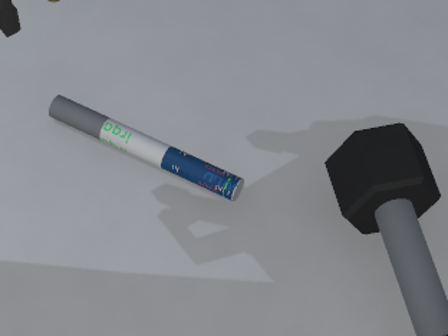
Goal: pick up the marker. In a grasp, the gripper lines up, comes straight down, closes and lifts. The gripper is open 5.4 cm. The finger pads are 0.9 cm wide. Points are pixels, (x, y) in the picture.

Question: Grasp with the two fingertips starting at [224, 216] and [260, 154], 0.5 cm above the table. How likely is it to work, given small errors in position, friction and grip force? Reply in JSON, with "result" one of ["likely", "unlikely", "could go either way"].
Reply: {"result": "likely"}
